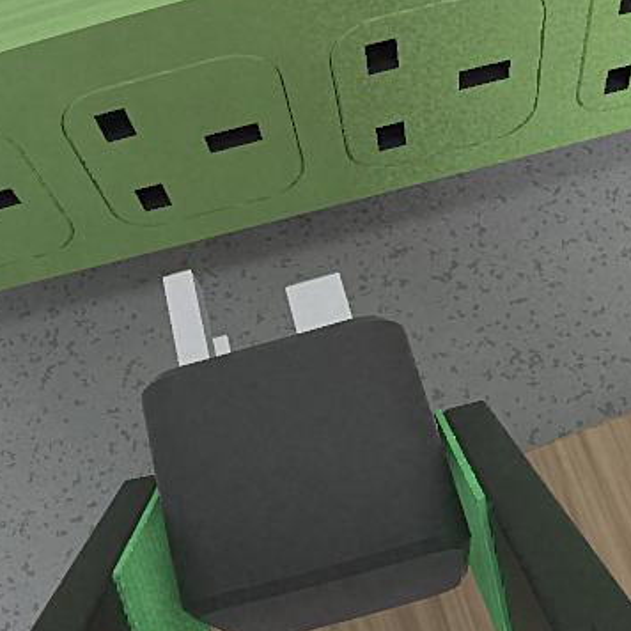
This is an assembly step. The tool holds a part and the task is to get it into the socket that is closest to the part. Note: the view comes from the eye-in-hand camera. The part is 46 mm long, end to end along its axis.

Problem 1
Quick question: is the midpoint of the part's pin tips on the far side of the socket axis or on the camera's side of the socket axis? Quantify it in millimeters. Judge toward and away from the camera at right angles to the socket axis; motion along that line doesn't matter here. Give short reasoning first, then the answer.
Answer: Tip at (263, 297), socket at (190, 149)
Gap along the axis ≈ 30.8 mm
Pushed straight in, it lands at (229, 131)
Its miss has a component of 10.3 px towards the camera
Scale that way ≈ 3.64 px/mm
Offset = 10.3 / 3.64 = 2.8 mm
Final answer: 2.8 mm to the camera's side

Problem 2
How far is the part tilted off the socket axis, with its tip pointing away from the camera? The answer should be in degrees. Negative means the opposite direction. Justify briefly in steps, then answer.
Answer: Tip at (263, 297)
30 mm back along its center line: (313, 490)
If it were straight, that would be at (306, 492)
The difference has a component of 0.7 px towards the camera
At about 1.89 px/mm, that's 0.7 / 1.89 = 0.4 mm
Its tail end leans asin(0.4 / 30) = 1° that way, so its tip points away from the camera
Final answer: 1

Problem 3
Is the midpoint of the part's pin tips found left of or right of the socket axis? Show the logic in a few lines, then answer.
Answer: Tip at (263, 297), socket at (190, 149)
Gap along the axis ≈ 30.8 mm
Pushed straight in, it lands at (229, 131)
Its miss has a component of 42.0 px right
Scale that way ≈ 6.07 px/mm
Offset = 42.0 / 6.07 = 6.9 mm
Final answer: Right

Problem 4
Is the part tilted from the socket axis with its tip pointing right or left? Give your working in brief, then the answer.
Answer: Tip at (263, 297)
30 mm back along its center line: (313, 490)
If it were straight, that would be at (306, 492)
The difference has a component of 6.6 px right
At about 7.54 px/mm, that's 6.6 / 7.54 = 0.9 mm
Its tail end leans asin(0.9 / 30) = 2° that way, so its tip points left
Final answer: Left

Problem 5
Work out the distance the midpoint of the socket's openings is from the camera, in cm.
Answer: 15.6 cm

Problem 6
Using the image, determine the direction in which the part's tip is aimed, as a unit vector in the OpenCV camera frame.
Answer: [-0.25, -0.80, 0.55]

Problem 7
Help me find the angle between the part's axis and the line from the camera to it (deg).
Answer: 63

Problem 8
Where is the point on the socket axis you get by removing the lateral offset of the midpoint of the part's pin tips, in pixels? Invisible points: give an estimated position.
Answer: (219, 314)
